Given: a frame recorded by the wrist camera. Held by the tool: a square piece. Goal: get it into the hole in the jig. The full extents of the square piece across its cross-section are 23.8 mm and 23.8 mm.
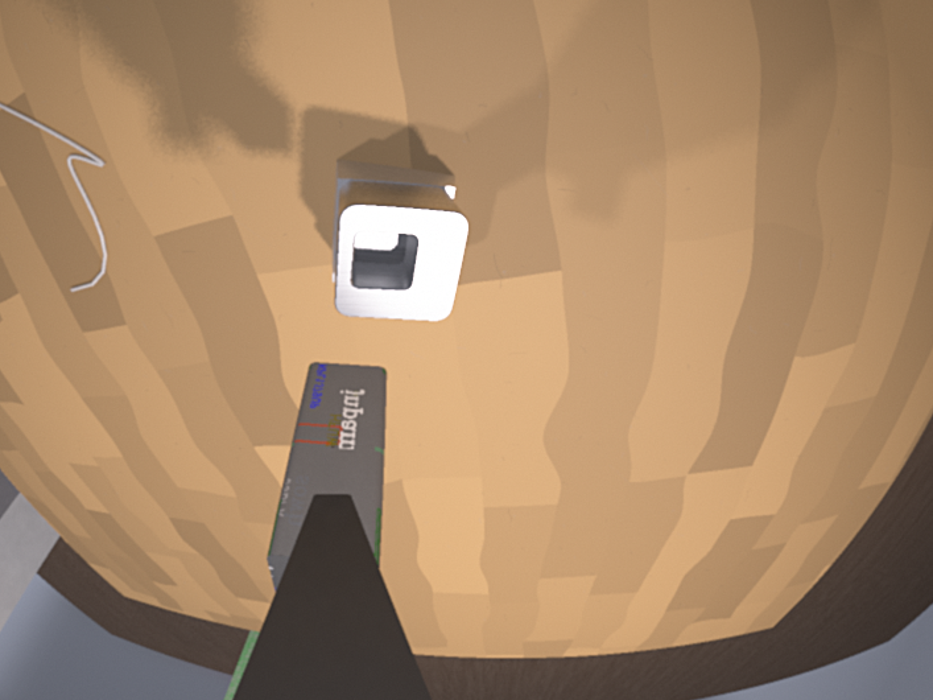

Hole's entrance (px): (384, 261)
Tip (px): (347, 393)
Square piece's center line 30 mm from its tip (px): (337, 468)
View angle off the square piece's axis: 43 degrees
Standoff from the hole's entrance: 6.35 cm
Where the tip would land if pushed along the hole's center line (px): (343, 291)
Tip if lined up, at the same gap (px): (403, 358)

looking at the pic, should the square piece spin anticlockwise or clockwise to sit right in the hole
clockwise

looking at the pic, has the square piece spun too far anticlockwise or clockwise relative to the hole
anticlockwise

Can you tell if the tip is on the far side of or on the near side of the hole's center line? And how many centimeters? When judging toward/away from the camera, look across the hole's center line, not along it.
Far side, 1.17 cm

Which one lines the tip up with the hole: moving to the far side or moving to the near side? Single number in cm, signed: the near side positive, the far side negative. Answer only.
+1.17

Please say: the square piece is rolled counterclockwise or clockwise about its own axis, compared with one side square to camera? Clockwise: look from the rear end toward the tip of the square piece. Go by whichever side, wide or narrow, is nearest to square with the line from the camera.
Counterclockwise

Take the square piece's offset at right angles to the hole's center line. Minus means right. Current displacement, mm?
18.3 mm

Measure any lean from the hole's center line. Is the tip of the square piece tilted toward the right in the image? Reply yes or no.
yes

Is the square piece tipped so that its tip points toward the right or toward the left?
Its tip points toward the right.
